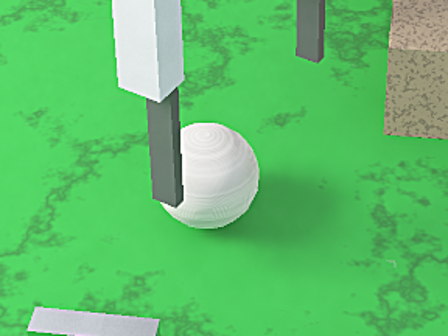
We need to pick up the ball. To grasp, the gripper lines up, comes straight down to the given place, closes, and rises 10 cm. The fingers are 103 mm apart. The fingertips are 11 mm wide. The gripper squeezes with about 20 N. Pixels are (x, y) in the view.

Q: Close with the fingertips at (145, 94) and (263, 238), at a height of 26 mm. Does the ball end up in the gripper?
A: Yes
